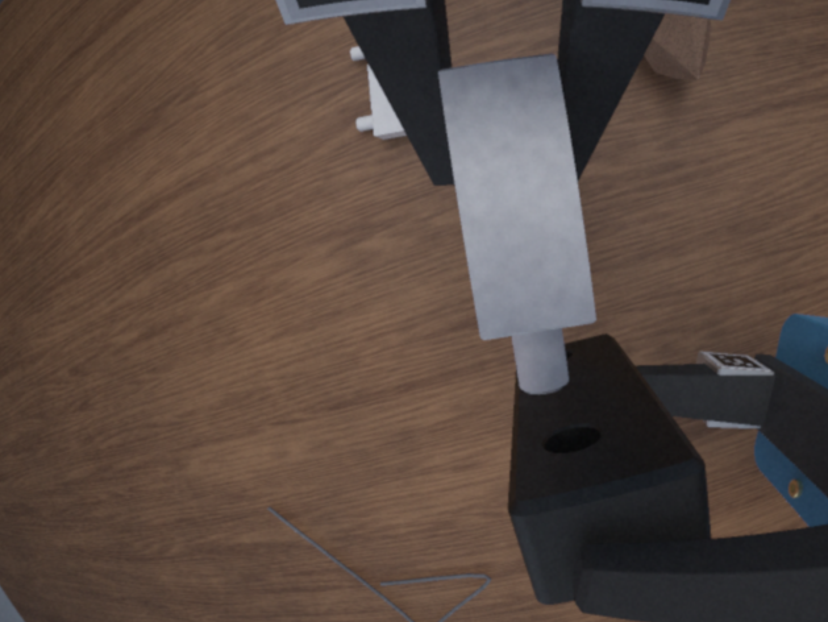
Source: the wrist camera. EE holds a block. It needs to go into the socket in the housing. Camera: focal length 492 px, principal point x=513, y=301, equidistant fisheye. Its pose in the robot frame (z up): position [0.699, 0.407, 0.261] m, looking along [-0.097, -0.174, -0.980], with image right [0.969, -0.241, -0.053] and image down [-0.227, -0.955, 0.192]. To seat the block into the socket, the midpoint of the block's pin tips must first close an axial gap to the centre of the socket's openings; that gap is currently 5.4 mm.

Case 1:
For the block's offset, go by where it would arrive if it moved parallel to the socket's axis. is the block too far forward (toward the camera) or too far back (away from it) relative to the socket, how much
too far back, 9 mm
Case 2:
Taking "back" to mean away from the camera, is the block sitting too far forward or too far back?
too far back
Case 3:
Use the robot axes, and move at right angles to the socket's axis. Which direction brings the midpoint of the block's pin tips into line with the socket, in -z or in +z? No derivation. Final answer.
+z
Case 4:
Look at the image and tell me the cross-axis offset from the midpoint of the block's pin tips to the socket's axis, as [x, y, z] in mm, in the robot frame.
[3.4, 0.2, 8.6]
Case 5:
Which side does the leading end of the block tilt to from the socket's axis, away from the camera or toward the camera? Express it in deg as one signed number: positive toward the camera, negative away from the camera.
-1
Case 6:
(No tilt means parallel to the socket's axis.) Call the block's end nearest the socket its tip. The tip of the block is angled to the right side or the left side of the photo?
It is angled to the left side.
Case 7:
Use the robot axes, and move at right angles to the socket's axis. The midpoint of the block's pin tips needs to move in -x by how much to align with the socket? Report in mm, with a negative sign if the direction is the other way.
-3
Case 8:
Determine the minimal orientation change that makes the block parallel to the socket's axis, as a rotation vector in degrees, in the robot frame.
[0, 0, 5]
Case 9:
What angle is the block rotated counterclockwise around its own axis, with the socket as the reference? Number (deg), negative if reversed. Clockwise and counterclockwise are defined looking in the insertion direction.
2
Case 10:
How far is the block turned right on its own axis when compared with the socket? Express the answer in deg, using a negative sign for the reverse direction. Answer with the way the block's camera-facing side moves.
2
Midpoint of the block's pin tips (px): x=536, y=350
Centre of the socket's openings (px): x=561, y=388
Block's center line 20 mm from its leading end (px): x=520, y=246
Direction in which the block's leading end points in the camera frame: [0.15, 0.97, 0.17]
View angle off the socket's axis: 70°
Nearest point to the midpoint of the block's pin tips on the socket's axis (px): x=554, y=359
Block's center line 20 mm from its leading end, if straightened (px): x=511, y=248
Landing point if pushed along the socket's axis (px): x=542, y=376
